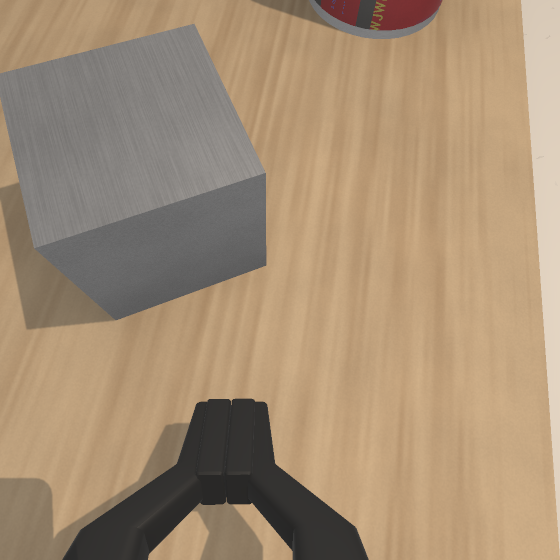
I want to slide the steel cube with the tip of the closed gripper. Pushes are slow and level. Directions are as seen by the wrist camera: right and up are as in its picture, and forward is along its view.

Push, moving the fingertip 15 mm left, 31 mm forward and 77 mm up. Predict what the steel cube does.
It slides, and turns counterclockwise by about 20° (seen from above).

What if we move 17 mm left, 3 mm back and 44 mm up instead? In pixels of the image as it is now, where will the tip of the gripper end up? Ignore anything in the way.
[169, 256]

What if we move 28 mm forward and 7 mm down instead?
[242, 407]

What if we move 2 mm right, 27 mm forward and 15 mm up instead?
[247, 346]

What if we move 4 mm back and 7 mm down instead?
[230, 444]
